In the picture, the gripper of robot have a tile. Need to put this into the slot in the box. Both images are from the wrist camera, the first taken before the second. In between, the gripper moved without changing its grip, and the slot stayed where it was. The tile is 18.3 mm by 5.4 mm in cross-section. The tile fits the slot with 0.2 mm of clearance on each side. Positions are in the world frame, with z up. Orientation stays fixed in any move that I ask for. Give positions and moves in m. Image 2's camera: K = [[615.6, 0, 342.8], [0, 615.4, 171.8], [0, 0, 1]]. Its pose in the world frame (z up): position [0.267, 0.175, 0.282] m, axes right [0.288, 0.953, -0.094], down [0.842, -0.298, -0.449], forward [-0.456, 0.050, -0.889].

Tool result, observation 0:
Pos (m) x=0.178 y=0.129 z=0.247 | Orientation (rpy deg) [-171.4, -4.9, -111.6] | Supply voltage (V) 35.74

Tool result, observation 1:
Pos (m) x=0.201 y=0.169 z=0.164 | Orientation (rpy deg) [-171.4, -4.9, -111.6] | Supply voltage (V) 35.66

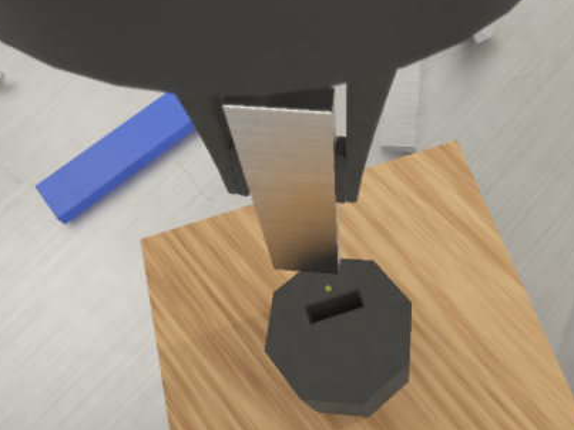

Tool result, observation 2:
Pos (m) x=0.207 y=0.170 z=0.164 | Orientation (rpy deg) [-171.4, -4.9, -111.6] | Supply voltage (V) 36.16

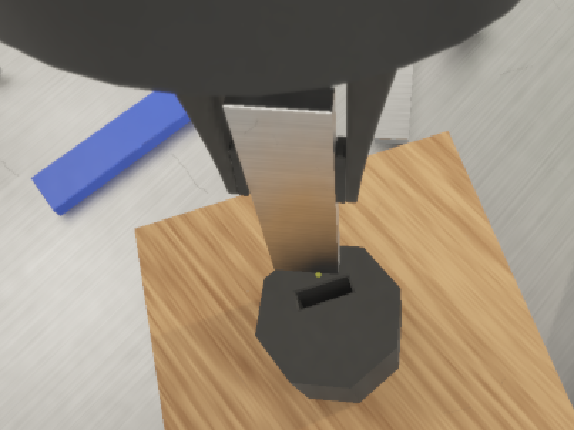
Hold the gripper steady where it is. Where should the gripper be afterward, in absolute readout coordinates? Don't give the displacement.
x=0.207 y=0.170 z=0.164
